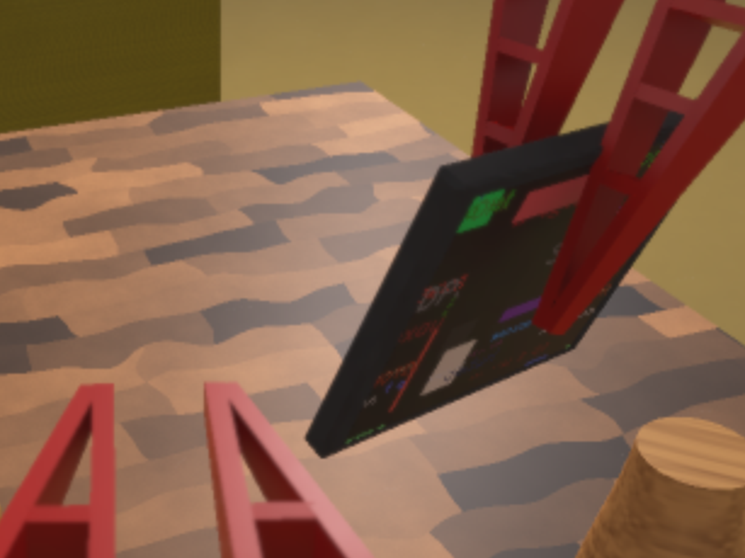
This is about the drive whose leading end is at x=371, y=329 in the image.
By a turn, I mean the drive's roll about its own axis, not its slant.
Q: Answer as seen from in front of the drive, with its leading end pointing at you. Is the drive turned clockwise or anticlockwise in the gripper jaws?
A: clockwise
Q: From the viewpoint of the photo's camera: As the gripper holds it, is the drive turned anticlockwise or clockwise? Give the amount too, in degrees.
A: clockwise, 19°
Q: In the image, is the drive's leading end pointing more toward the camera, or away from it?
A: toward
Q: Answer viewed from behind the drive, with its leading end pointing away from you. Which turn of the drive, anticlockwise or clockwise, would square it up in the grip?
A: clockwise
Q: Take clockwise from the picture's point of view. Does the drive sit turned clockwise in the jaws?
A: yes
